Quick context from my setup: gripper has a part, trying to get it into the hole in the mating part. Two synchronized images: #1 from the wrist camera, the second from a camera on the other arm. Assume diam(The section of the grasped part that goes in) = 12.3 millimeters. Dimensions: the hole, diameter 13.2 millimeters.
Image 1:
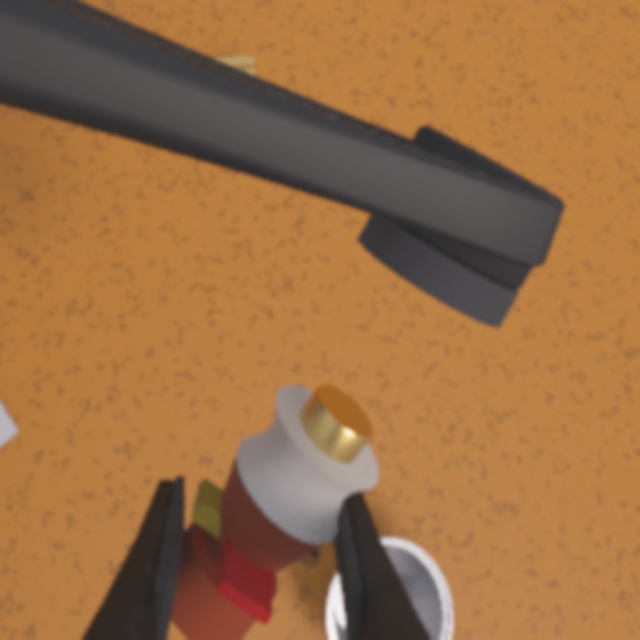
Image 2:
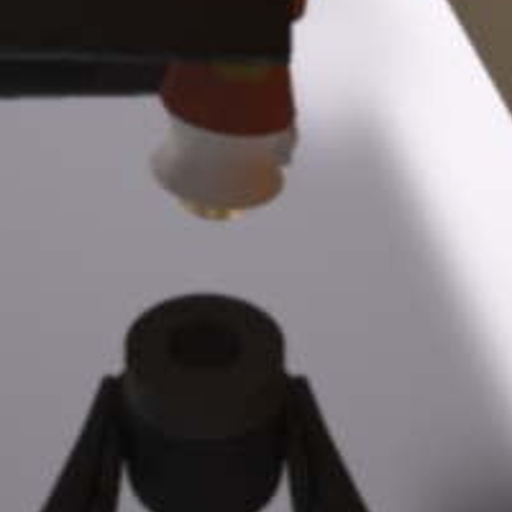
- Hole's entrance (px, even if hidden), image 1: (427, 280)
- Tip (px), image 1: (345, 410)
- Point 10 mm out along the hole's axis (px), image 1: (399, 330)
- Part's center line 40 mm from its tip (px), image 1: (219, 574)
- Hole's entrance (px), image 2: (204, 342)
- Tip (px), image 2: (212, 199)
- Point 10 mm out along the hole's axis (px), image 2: (204, 289)
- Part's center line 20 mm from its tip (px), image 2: (229, 90)
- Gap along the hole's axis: 27.3 mm
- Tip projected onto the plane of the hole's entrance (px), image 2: (211, 347)
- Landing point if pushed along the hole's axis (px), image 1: (419, 275)

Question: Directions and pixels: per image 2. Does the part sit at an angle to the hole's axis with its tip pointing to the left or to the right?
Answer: Left

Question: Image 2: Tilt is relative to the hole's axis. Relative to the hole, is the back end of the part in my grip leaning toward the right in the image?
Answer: Yes

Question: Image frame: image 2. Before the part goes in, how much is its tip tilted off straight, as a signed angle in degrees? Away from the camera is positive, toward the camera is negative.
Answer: +6°

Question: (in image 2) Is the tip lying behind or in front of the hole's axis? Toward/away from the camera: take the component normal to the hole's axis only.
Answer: In front

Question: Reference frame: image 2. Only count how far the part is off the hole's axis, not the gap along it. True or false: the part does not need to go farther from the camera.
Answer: False
